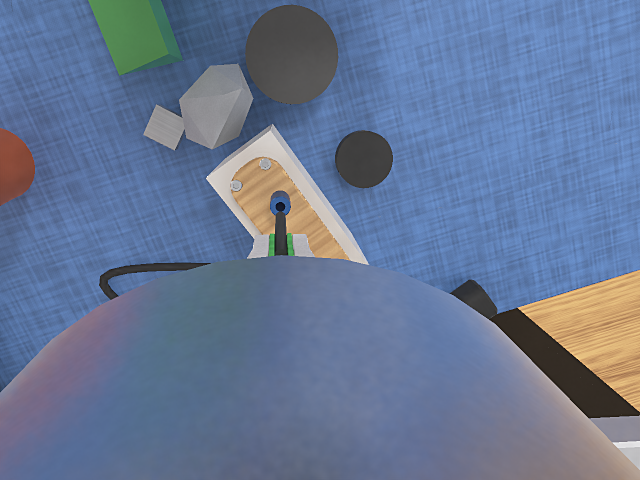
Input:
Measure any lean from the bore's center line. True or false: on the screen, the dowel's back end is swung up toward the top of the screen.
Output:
False
